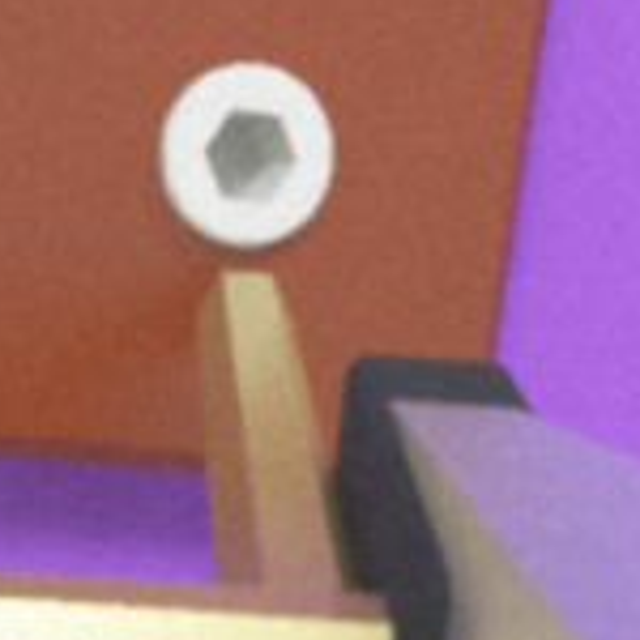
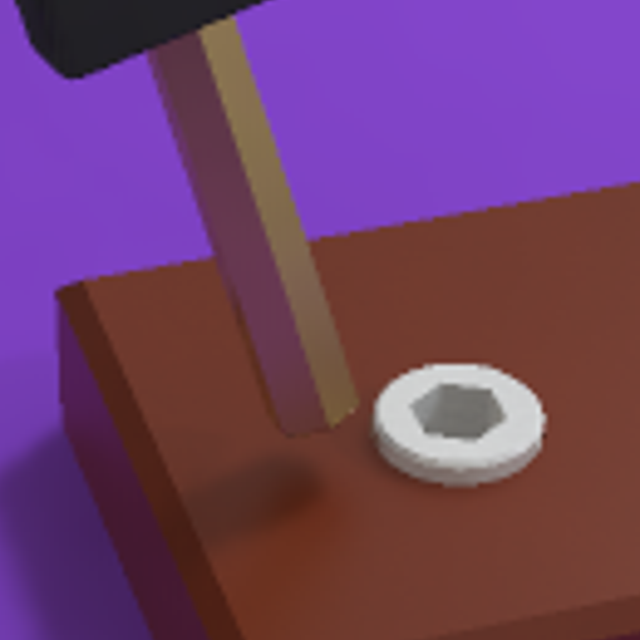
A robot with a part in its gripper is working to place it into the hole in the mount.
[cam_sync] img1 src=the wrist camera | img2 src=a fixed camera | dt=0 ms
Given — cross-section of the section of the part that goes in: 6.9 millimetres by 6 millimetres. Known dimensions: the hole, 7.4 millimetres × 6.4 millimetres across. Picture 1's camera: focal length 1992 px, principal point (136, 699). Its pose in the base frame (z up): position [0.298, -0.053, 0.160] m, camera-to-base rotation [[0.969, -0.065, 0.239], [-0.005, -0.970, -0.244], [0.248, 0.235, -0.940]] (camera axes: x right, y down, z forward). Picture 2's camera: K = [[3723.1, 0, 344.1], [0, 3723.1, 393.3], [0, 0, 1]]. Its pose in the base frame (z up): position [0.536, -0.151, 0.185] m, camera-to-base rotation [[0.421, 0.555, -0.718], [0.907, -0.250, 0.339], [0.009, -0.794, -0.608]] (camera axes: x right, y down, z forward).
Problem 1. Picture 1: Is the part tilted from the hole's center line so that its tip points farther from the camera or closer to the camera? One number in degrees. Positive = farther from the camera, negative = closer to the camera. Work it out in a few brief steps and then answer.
Tip at (243, 313)
50 mm back along its center line: (284, 568)
If it were straight, that would be at (547, 366)
The difference has a component of 226.2 px closer to the camera
At about 18.89 px/mm, that's 226.2 / 18.89 = 12.0 mm
Its back end leans asin(12.0 / 50) = 14° that way, so its tip points farther from the camera
Answer: 14
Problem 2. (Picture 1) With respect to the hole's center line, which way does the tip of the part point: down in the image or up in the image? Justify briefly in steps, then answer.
Tip at (243, 313)
50 mm back along its center line: (284, 568)
If it were straight, that would be at (547, 366)
The difference has a component of 213.9 px down in the image
At about 20.3 px/mm, that's 213.9 / 20.3 = 10.5 mm
Its back end leans asin(10.5 / 50) = 12° that way, so its tip points up in the image
Answer: Up
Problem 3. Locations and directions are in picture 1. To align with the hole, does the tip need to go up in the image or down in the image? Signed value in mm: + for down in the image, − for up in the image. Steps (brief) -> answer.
Tip at (243, 313), hole at (251, 156)
Gap along the axis ≈ 2.3 mm
Pushed straight in, it lands at (233, 311)
Its miss has a component of 156.0 px down in the image
Scale that way ≈ 14.08 px/mm
Offset = 156.0 / 14.08 = 11.1 mm
Answer: -11.1
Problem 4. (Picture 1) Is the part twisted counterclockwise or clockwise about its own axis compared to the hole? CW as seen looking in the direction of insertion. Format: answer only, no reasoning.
Counterclockwise
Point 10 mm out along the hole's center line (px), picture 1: (295, 153)
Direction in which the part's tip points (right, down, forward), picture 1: [0.01, -0.43, 0.90]
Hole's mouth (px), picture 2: (458, 411)
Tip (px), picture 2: (315, 415)
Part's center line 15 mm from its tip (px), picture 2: (256, 238)
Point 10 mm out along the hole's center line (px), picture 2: (462, 302)
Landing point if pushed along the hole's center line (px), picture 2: (315, 440)
